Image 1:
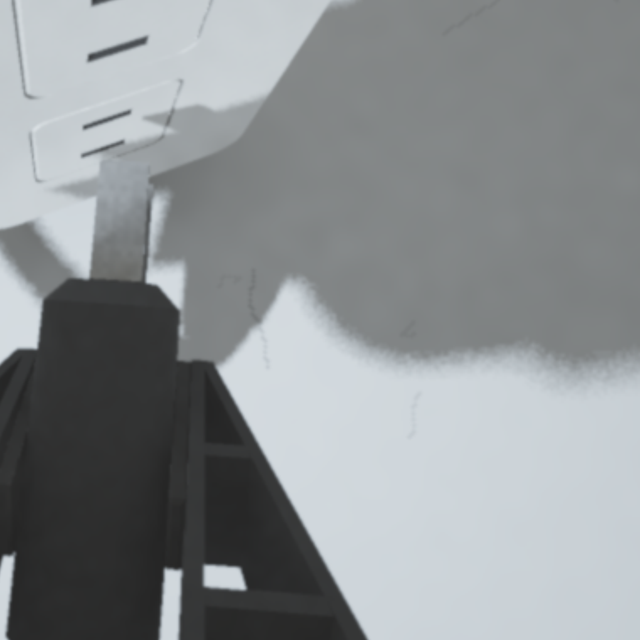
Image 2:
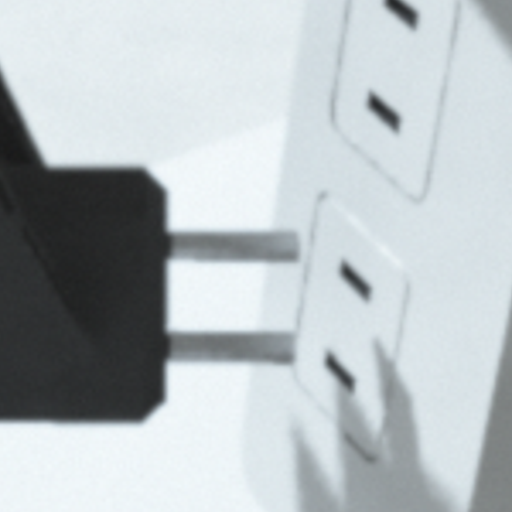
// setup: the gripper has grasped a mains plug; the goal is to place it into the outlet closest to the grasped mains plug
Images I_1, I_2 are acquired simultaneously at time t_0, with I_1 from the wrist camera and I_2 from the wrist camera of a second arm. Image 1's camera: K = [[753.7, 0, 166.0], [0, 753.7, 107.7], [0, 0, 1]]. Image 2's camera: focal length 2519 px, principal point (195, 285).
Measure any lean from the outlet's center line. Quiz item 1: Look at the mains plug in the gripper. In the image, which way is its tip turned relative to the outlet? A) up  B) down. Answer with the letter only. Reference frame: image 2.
B
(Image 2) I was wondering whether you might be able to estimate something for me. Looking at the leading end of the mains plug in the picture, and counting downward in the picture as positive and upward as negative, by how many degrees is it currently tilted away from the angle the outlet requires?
+10.0°
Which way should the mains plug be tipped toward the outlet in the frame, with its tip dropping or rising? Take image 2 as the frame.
rising
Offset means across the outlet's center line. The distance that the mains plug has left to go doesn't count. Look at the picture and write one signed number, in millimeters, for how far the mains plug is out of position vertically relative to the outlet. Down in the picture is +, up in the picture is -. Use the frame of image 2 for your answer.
-4.4 mm
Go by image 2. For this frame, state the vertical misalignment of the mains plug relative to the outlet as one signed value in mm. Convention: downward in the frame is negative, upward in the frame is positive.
+4.4 mm
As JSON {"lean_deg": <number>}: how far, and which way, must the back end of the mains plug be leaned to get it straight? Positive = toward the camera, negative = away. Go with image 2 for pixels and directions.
{"lean_deg": 24.3}
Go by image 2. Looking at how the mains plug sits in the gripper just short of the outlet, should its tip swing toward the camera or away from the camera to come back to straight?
Its tip should swing 24.3° away from the camera.
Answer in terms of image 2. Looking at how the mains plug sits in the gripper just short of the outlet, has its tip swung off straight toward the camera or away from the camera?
Its tip has swung 24.3° toward the camera.
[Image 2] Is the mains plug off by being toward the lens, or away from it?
Toward the lens, 3.3 mm.
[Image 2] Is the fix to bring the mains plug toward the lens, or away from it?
Away from the lens, 3.3 mm.
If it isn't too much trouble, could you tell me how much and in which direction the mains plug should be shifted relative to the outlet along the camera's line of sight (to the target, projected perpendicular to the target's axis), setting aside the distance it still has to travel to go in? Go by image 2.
3.3 mm away from the camera
